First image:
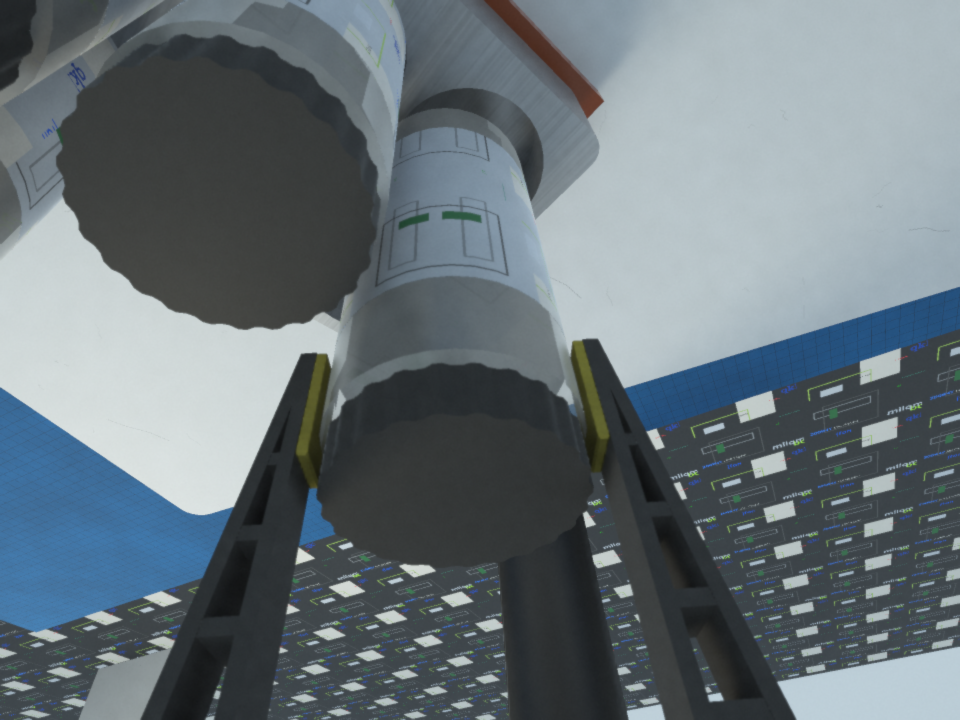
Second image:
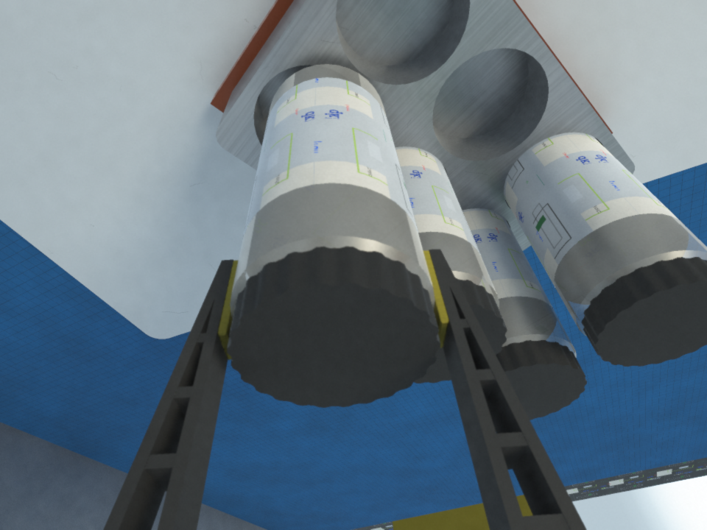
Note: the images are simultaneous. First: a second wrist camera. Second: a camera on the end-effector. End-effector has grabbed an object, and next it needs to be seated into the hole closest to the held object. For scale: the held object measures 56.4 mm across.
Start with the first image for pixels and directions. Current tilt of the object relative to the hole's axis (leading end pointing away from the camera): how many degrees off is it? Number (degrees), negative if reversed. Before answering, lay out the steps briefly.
If it were straight, the object would be seen about 26° from end-on
It's seen about 26° from end-on
Its rear end leans 26 - 26 = 0°
So: 0
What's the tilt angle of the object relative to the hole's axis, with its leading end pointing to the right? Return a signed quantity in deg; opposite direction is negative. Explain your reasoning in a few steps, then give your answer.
Leading end at (445, 184)
50 mm back along its center line: (448, 261)
If it were straight, that would be at (448, 261)
The difference has a component of 0.0 px to the left
At about 3.29 px/mm, that's 0.0 / 3.29 = 0.0 mm
Its rear end leans asin(0.0 / 50) = 0° that way
So: 0
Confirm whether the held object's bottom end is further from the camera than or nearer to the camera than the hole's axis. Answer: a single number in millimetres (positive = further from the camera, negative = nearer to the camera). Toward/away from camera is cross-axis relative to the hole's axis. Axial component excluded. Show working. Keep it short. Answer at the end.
The first image: leading end at (445, 184), hole at (466, 169)
The second image: leading end at (327, 123), hole at (311, 124)
Let g be the gap along the axis, d the offset away from the first image's camera, and s the offset to the right in the first image
s ≈ -8.1 mm
In the first image it looks 4.7 mm out along the axis: 0.42 g + 0.91 d + 0.04 s = 4.7
In the second image it looks -1.1 mm out along the axis: 0.42 g - 0.9 d + 0.12 s = -1.1
Solving: g = 5.8 mm, d = 2.8 mm
So: 2.8
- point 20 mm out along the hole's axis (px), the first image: (469, 194)
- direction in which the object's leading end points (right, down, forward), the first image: [-0.05, -0.68, 0.73]
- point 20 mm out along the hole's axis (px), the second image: (311, 143)
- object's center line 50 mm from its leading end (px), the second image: (329, 178)
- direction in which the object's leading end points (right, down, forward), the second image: [-0.05, -0.68, 0.73]
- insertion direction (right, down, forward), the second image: [-0.05, -0.68, 0.73]
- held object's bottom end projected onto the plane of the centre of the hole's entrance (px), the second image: (327, 118)
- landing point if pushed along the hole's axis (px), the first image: (445, 177)
